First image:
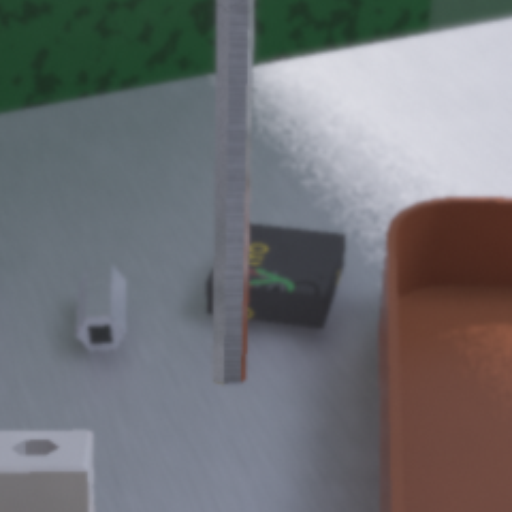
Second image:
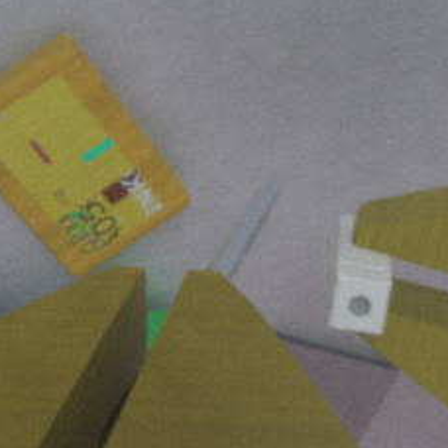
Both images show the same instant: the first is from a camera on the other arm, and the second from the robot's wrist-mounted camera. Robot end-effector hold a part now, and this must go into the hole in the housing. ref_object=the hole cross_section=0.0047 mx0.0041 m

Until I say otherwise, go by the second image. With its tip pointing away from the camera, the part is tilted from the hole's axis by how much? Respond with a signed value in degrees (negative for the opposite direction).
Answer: 0

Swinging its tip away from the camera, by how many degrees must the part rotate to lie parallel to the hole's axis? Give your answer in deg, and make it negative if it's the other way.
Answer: 0

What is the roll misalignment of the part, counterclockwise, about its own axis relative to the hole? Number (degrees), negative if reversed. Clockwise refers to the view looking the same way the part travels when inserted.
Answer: 7

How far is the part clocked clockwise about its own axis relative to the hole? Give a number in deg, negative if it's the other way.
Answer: -7

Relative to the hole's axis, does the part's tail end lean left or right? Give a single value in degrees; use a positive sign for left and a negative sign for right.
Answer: 6

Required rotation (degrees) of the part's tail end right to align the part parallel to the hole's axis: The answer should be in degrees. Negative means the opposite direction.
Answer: 6

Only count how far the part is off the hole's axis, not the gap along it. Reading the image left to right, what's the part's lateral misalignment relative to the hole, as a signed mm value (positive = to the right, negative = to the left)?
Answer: -17.7 mm

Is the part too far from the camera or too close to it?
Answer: Too close to the camera, by 21.0 mm.
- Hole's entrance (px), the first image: (35, 447)
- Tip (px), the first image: (229, 382)
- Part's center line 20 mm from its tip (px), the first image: (232, 203)
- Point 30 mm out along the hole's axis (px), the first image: (18, 124)
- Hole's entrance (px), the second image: (359, 306)
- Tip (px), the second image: (272, 186)
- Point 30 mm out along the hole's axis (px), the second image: (359, 396)
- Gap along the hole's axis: 0.3 mm
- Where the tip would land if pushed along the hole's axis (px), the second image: (272, 185)
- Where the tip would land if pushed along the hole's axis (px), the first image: (229, 384)
